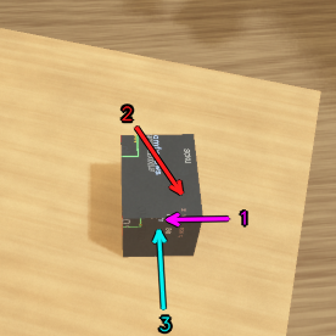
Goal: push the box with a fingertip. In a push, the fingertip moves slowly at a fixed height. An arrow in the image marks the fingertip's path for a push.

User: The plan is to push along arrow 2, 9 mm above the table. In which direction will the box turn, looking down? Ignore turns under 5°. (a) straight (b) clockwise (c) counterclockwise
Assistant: b

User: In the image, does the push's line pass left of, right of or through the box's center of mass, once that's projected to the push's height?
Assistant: Right of it

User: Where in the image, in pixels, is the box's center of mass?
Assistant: (157, 196)

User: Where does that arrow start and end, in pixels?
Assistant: From (136, 128) to (180, 192)
